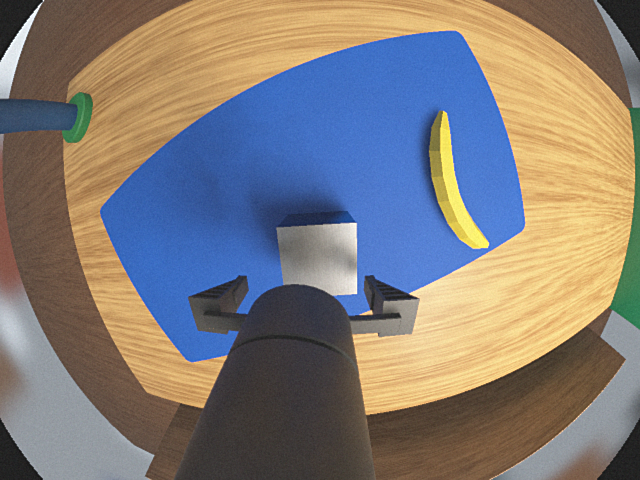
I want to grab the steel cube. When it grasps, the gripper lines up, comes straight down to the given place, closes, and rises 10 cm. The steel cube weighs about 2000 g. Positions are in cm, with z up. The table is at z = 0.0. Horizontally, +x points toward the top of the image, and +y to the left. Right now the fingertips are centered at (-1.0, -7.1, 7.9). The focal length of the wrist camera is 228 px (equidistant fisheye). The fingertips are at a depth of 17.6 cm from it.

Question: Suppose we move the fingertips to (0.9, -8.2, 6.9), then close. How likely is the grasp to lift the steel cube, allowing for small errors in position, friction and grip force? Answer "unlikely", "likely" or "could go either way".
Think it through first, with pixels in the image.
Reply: Open fingertips: (262, 257) and (377, 256)
Their height above the table: 6.9 cm
Way in: clear.
Between the pads: nothing. They close 0.5 cm short of it.
Answer: unlikely

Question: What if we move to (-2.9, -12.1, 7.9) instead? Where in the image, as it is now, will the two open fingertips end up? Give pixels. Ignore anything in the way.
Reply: (310, 305) and (418, 300)

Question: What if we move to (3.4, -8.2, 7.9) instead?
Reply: (256, 230) and (382, 229)
